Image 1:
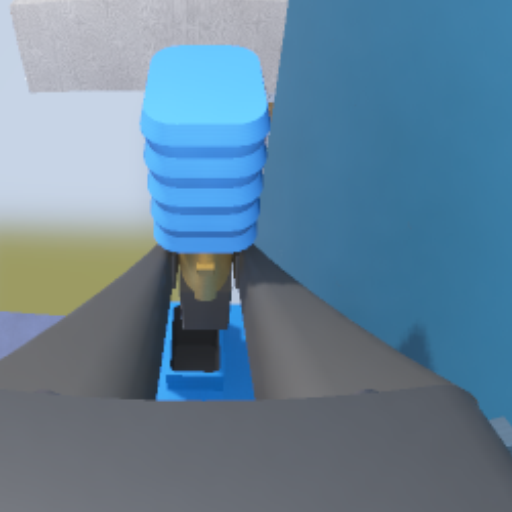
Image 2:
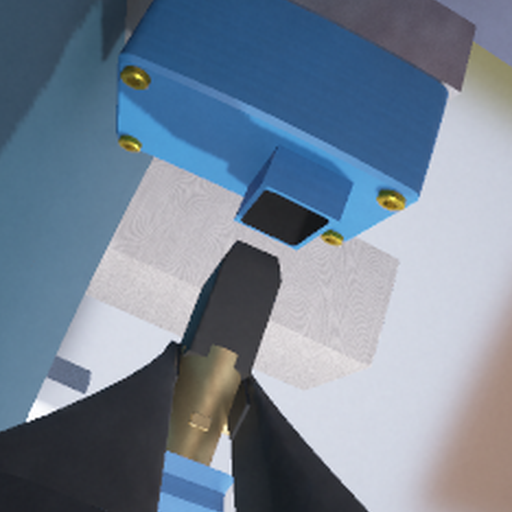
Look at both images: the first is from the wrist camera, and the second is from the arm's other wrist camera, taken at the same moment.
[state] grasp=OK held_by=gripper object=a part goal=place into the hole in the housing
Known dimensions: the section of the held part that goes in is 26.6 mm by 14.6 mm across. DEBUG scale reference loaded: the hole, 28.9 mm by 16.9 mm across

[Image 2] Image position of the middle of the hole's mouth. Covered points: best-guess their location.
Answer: (281, 220)

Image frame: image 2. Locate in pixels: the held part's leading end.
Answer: (246, 262)

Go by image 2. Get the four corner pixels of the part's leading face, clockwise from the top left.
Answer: (237, 239), (279, 258), (255, 283), (217, 266)

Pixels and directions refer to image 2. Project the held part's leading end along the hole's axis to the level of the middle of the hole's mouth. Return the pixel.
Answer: (264, 221)

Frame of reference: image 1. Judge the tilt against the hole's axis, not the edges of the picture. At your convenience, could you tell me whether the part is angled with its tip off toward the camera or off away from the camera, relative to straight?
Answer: Away

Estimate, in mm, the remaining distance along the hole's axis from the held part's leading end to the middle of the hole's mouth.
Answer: 12.1 mm

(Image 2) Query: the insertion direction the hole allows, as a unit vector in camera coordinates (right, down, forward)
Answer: [0.39, -0.91, 0.13]

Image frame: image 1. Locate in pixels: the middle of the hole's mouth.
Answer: (195, 337)

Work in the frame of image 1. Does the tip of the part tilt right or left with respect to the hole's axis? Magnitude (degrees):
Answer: right, 1°

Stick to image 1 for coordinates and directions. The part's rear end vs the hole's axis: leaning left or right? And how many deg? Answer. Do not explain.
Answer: left, 1°

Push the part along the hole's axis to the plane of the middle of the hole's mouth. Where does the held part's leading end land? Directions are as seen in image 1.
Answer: (204, 324)

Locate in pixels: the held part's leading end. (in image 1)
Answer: (205, 303)

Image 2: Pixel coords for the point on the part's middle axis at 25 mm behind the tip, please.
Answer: (213, 353)

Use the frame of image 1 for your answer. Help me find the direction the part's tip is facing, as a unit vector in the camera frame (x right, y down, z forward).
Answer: [0.00, 0.67, 0.75]

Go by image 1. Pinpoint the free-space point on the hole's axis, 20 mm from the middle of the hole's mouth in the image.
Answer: (196, 302)

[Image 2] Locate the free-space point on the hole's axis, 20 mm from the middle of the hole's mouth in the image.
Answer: (251, 293)

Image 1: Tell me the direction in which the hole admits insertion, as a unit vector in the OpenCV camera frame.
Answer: [-0.02, 0.78, 0.63]

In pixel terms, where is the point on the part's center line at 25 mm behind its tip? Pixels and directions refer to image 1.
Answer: (205, 262)

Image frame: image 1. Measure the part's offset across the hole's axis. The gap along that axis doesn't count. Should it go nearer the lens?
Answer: Yes
